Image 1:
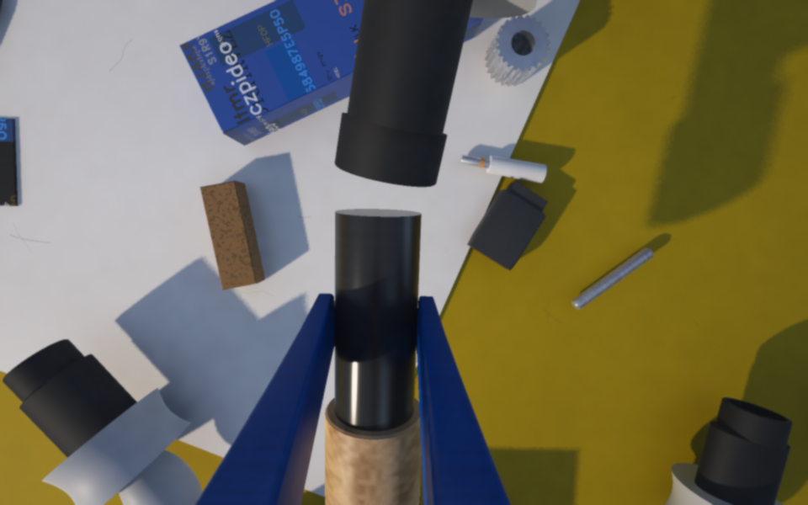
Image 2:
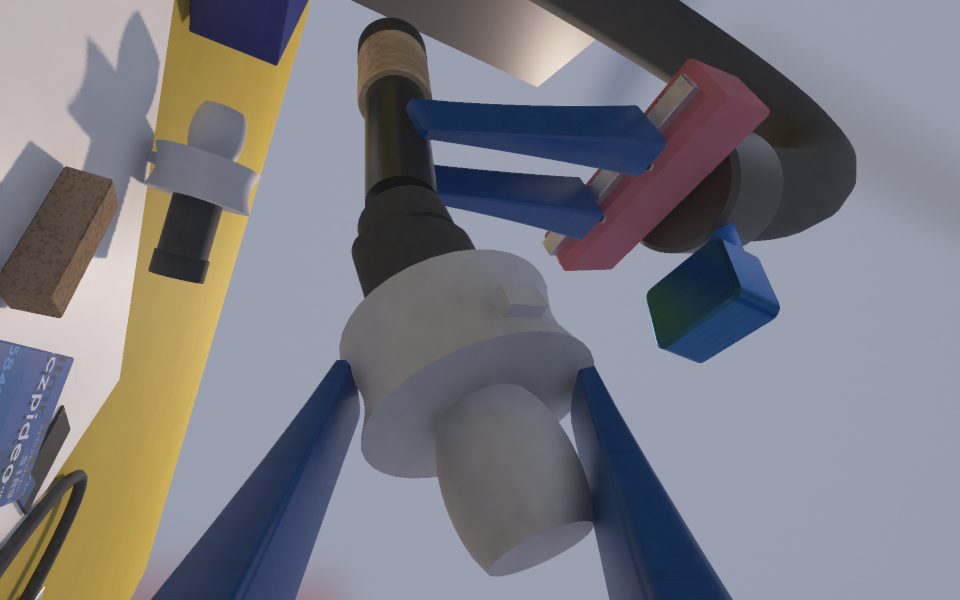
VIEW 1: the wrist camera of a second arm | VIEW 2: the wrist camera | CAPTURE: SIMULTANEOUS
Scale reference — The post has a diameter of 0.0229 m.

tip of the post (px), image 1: (378, 212)
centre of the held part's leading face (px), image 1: (385, 173)
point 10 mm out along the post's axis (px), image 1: (379, 174)
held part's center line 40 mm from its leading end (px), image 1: (417, 3)
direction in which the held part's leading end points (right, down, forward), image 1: [-0.20, 0.92, 0.33]
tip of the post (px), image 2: (402, 205)
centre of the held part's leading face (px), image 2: (403, 223)
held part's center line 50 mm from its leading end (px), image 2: (457, 352)
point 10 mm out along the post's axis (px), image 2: (403, 227)
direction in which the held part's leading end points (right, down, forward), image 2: [-0.35, -0.70, 0.62]
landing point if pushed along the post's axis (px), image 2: (401, 200)
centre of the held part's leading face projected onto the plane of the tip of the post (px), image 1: (384, 212)
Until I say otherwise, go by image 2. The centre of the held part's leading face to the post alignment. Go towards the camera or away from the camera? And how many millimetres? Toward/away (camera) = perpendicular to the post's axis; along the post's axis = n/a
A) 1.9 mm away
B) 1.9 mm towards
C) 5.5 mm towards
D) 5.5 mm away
A
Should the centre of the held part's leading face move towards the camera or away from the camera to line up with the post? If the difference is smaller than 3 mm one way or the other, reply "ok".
ok
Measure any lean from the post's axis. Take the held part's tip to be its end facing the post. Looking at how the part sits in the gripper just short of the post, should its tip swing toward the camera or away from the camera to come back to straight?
Its tip should swing 5° toward the camera.
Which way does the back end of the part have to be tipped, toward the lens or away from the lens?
Away from the lens
